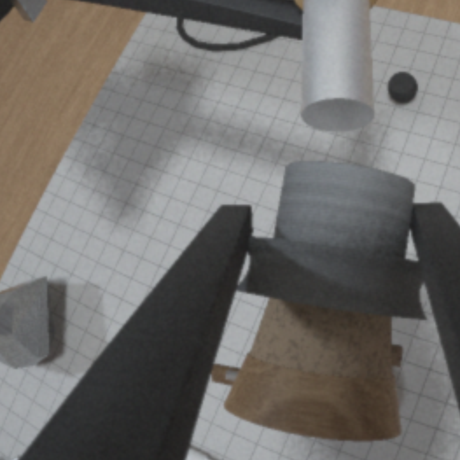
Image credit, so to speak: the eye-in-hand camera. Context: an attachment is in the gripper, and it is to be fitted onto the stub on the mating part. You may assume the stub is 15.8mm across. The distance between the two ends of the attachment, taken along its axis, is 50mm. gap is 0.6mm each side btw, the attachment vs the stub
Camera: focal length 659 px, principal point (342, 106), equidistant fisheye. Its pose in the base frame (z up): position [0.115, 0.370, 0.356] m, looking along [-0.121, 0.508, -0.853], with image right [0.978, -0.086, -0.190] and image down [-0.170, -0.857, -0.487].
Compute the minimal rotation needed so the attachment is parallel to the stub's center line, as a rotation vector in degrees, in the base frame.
[-9, 0, 12]
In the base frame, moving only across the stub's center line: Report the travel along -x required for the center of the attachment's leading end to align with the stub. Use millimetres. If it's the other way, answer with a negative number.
+2
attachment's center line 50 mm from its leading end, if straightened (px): (355, 424)
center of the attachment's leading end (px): (350, 177)
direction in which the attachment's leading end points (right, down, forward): [0.15, -0.95, 0.28]
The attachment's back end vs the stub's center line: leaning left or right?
left
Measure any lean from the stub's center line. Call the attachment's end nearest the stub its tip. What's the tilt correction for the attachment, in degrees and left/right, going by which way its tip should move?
10° left
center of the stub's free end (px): (337, 115)
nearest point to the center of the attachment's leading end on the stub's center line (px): (338, 176)
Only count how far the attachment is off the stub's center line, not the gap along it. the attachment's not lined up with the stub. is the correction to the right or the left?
to the left
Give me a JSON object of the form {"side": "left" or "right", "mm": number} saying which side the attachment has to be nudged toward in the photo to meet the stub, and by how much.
{"side": "left", "mm": 2}
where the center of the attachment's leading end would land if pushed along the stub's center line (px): (349, 115)
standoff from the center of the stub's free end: 14 mm
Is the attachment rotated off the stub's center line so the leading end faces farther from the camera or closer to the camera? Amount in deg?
closer, 12 degrees
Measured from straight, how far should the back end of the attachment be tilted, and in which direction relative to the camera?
12°, toward the camera
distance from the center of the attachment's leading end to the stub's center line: 2 mm
